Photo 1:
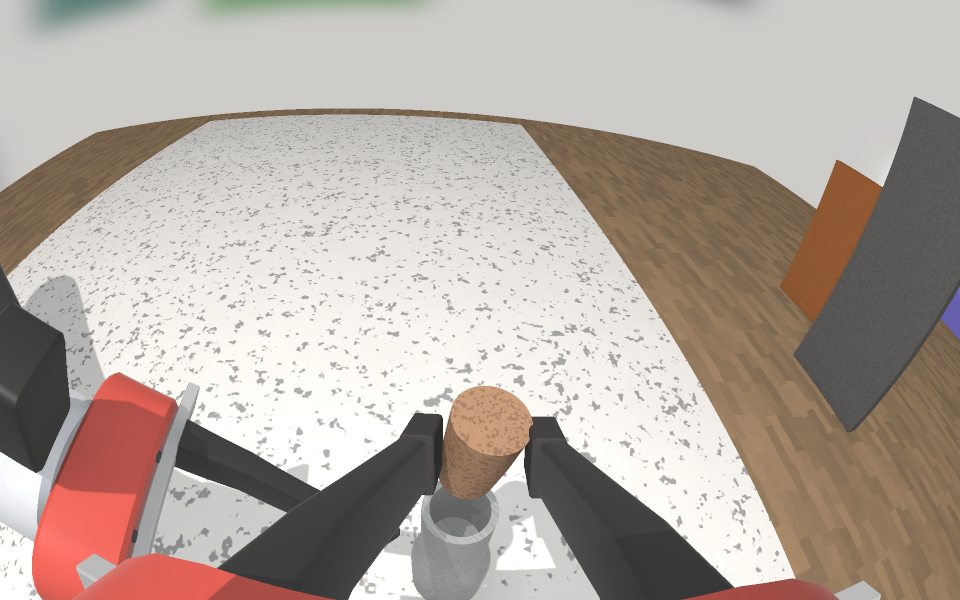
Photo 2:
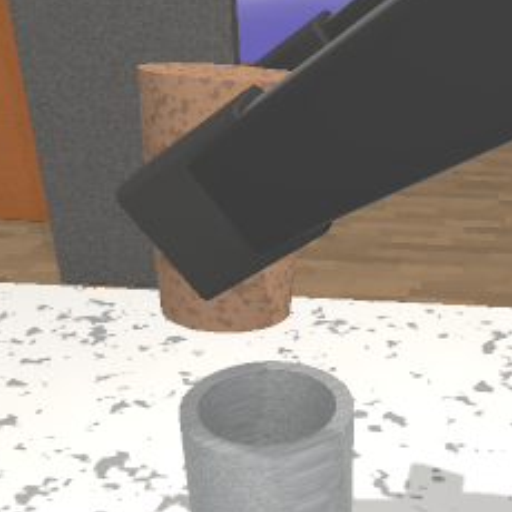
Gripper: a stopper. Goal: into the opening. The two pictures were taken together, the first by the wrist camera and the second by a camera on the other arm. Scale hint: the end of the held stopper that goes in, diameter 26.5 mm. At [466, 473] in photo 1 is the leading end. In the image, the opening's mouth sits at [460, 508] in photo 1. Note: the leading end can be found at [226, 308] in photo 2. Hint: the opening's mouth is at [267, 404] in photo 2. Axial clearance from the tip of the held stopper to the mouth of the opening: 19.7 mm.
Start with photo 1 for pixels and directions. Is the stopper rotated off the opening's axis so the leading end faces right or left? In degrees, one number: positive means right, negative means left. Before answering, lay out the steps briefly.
Leading end at [466, 473]
30 mm back along its center line: [484, 435]
If it were straight, that would be at [474, 432]
The difference has a component of 10.7 px right
At about 2.89 px/mm, that's 10.7 / 2.89 = 3.7 mm
Its upper end leans asin(3.7 / 30) = 7° that way, so its leading end points left
Answer: -7

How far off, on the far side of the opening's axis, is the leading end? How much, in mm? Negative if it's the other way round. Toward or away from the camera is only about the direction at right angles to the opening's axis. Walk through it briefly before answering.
Photo 1: leading end at [466, 473], opening at [460, 508]
Photo 2: leading end at [226, 308], opening at [267, 404]
Let g be the gap along the axis, d the offset away from photo 1's camera, and s the offset to the right in photo 1
s ≈ -0.4 mm
In photo 1 it looks 14.7 mm out along the axis: 0.42 g + 0.91 d = 14.7
In photo 2 it looks 17.9 mm out along the axis: 0.83 g + 0.24 d + 0.5 s = 17.9
Solving: g = 19.8 mm, d = 7.0 mm
Answer: +7.0

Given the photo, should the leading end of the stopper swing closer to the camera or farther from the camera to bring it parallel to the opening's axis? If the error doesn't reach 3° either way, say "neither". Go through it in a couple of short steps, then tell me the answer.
Leading end at [466, 473]
30 mm back along its center line: [484, 435]
If it were straight, that would be at [474, 432]
The difference has a component of 1.1 px closer to the camera
At about 2.32 px/mm, that's 1.1 / 2.32 = 0.5 mm
Its upper end leans asin(0.5 / 30) = 1° that way, so its leading end points farther from the camera
Answer: neither

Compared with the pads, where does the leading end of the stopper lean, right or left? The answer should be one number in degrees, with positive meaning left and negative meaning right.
+14

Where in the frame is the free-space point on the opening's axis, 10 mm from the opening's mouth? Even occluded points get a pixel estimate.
[462, 499]

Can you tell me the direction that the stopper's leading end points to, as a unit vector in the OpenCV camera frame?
[-0.23, 0.76, 0.61]

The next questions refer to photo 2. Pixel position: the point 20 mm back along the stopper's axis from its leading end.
[226, 199]

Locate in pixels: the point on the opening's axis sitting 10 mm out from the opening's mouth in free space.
[265, 360]

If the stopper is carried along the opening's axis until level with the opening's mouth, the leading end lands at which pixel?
[233, 399]

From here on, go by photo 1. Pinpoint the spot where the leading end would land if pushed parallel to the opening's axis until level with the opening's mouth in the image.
[462, 494]

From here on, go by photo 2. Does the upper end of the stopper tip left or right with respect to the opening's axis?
Right

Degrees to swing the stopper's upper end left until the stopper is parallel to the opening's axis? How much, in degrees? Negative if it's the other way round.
+4

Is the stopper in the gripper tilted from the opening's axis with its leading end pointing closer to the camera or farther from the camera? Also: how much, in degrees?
6° closer

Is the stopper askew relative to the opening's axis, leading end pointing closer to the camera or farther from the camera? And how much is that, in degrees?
6° closer
